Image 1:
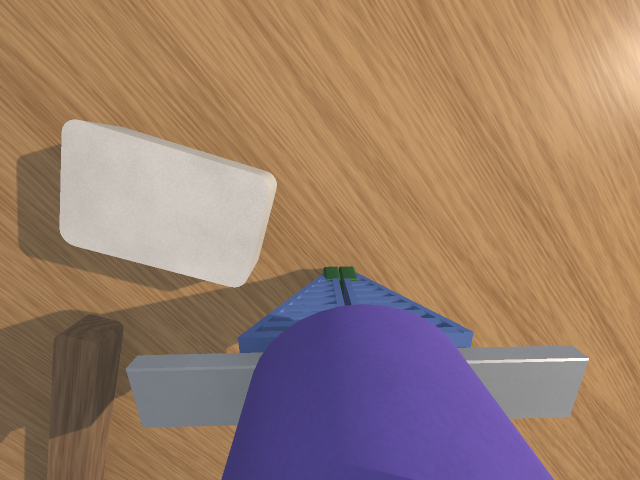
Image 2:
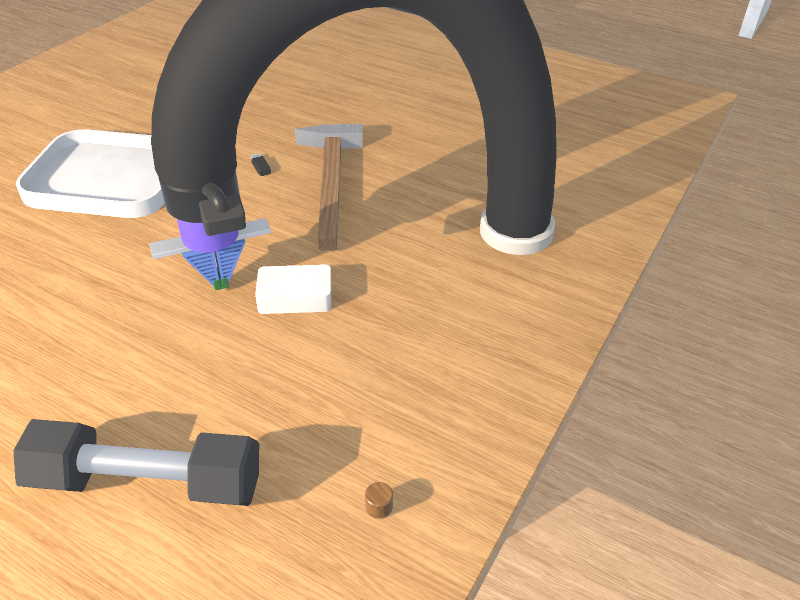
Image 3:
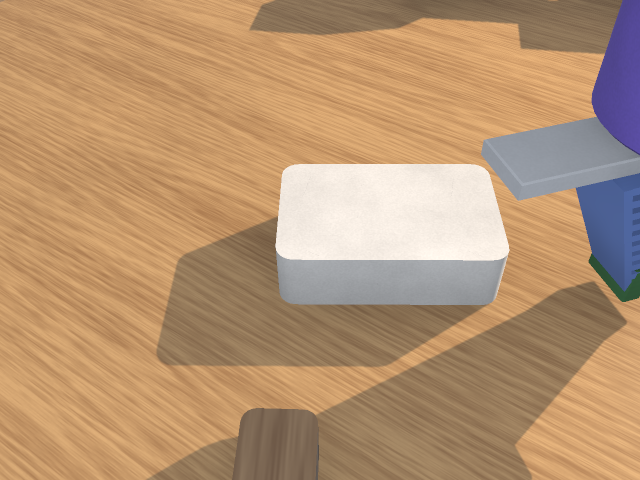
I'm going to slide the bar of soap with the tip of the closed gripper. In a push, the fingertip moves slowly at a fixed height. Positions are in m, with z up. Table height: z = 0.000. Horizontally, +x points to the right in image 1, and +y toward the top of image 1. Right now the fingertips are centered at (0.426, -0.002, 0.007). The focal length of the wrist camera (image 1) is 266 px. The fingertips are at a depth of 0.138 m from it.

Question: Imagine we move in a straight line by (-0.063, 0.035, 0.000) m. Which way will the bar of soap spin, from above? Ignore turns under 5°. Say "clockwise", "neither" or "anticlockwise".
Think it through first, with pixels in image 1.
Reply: The push goes from (338, 284) to (208, 220).
In image 1, it goes mostly left.
The center of mass is at (176, 206). Projected to the push's height, it's at (181, 204).
The push's line passes through the center of mass.
Pushing left, through the center of mass, slides it with almost no turn.
Answer: neither

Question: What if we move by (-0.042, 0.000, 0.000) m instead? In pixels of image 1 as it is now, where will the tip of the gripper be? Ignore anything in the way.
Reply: (257, 285)
